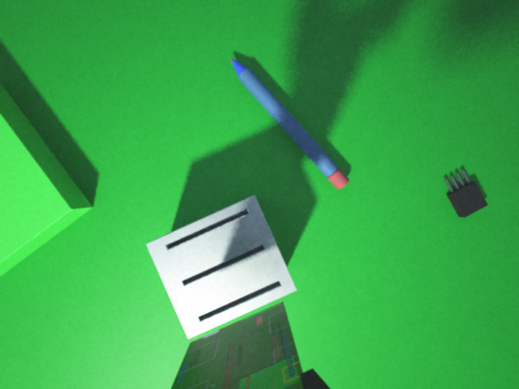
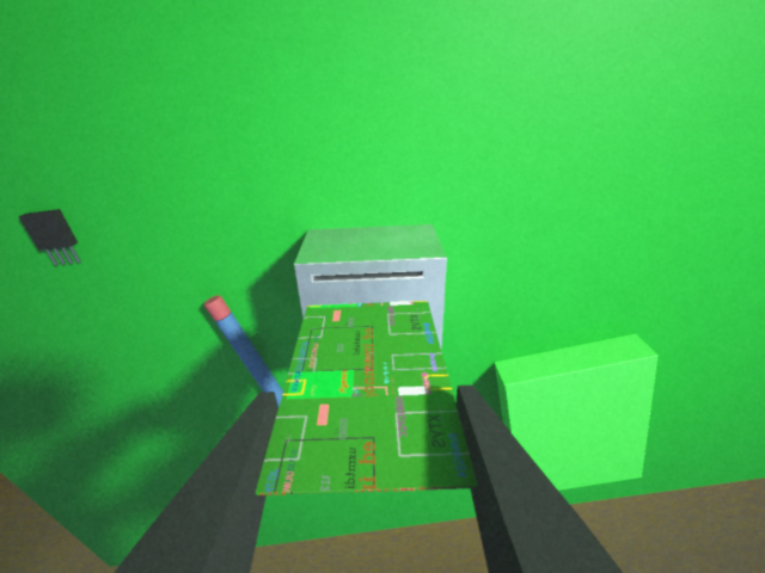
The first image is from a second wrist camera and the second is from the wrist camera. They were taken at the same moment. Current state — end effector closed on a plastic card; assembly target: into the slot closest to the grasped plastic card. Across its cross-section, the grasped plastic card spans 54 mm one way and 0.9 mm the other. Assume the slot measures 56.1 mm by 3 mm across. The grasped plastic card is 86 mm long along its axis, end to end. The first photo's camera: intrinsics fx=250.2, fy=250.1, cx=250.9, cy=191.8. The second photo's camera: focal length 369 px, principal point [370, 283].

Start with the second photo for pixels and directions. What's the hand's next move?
It's lined up and straight, so slide it straight in.

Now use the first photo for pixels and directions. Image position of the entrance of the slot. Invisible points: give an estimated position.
[239, 301]

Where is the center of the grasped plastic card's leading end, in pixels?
[236, 322]

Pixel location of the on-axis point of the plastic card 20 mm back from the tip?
[234, 345]

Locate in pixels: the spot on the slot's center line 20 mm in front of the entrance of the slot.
[237, 317]

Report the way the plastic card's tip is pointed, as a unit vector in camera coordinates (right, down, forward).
[0.01, 0.00, 1.00]

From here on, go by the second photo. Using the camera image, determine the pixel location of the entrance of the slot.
[367, 276]

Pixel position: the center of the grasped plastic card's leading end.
[367, 303]

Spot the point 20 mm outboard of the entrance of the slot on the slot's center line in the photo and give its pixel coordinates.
[367, 296]

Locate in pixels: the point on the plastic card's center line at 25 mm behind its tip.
[367, 337]

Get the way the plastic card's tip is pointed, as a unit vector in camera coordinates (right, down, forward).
[0.00, -0.48, 0.88]

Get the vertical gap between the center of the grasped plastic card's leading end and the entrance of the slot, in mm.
26

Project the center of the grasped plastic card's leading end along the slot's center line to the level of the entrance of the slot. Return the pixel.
[367, 276]

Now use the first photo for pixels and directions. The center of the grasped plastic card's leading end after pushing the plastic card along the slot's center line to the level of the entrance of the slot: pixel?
[239, 301]

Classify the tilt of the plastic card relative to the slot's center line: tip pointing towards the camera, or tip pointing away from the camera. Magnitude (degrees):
0 deg
